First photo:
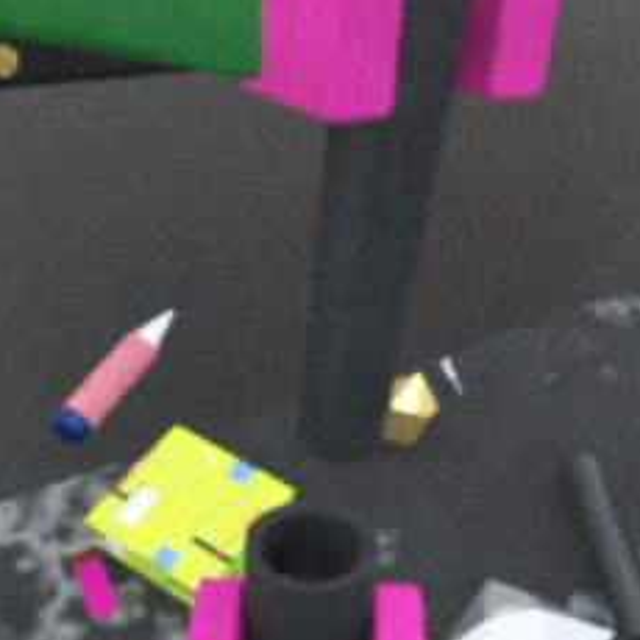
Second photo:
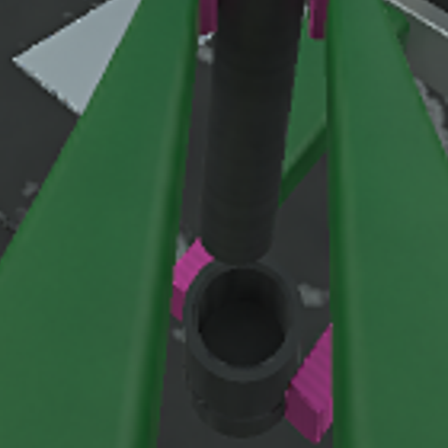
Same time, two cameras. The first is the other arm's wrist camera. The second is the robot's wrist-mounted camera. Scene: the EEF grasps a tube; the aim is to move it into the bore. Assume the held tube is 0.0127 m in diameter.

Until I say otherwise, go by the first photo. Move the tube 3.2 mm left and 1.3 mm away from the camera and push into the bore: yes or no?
No. Tilt the tube's back end 3.3 degrees left and 9.3 degrees away from the camera, pivoting on its leading end. Then make that move, and slide it straight in.
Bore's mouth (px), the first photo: (311, 542)
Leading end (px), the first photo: (339, 433)
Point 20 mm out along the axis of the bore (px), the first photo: (316, 438)
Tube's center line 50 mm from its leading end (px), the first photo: (392, 87)
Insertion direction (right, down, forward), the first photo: [-0.04, 0.84, 0.54]
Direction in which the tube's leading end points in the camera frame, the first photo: [-0.09, 0.74, 0.67]
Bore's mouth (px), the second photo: (243, 312)
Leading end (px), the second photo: (236, 230)
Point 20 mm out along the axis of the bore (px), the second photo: (245, 255)
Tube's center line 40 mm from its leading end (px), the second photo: (255, 48)
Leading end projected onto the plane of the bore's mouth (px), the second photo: (234, 294)
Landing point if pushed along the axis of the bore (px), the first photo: (330, 549)
